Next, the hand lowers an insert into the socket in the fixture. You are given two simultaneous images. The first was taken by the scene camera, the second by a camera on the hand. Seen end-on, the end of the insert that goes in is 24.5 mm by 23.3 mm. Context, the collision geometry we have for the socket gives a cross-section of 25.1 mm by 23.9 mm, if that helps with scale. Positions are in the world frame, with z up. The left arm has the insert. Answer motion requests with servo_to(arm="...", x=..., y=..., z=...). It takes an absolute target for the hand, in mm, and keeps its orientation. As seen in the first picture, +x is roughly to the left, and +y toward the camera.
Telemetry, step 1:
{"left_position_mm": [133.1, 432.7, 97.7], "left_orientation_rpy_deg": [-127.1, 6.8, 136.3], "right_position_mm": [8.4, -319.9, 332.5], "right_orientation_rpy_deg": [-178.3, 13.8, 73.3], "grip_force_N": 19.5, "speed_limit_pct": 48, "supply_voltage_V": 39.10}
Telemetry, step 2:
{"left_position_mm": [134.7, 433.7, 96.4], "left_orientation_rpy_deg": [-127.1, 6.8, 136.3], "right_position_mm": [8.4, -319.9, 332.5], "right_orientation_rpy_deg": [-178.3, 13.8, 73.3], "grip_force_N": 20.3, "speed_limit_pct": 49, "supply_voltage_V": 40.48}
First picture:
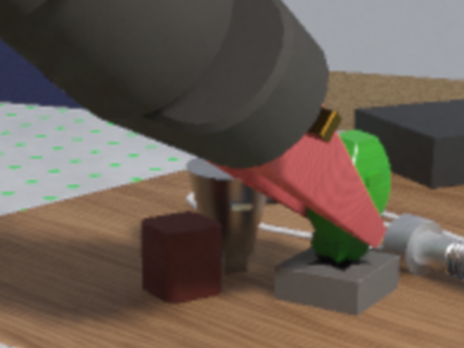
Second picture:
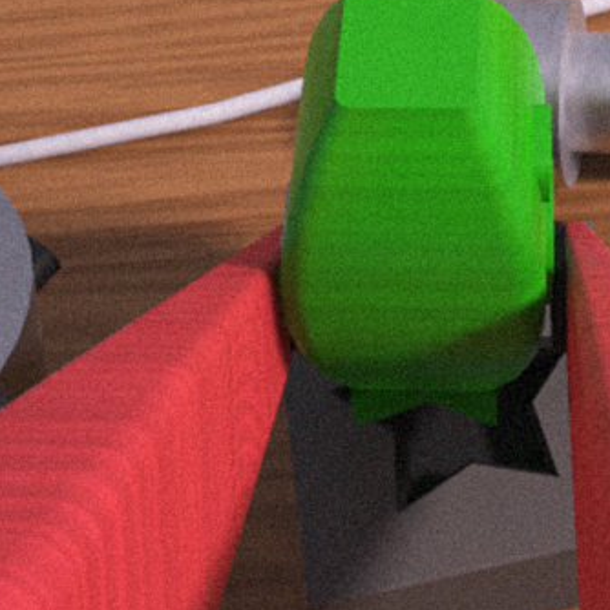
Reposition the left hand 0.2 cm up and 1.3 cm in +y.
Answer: servo_to(arm="left", x=134.7, y=446.7, z=98.4)
